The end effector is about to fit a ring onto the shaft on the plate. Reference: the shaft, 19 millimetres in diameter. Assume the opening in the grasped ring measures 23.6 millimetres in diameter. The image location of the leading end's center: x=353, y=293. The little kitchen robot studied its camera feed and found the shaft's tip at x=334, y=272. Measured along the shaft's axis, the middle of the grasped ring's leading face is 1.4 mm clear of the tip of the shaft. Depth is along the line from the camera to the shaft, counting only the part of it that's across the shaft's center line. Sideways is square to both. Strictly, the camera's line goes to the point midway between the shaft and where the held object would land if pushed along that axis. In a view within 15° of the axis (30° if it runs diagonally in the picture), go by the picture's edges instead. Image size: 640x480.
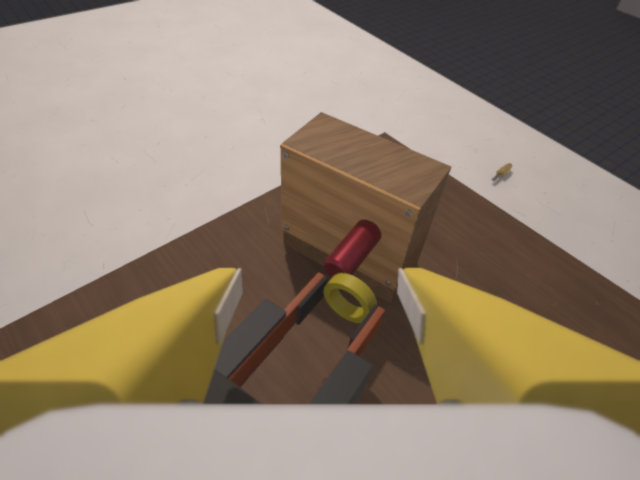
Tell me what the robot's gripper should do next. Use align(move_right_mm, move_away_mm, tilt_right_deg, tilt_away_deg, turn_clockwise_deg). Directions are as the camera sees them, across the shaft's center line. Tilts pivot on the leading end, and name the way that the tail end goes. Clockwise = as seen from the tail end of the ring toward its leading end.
align(-17.0, -3.0, 0, 0, 0)
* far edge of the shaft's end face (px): x=330, y=277
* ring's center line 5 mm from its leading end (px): x=349, y=298
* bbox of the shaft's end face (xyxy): [324, 262, 345, 281]
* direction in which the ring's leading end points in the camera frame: [0.56, -0.60, 0.57]
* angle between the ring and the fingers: 5°
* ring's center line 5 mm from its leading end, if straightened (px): x=349, y=298
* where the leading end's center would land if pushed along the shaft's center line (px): x=355, y=291
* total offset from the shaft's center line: 17.2 mm
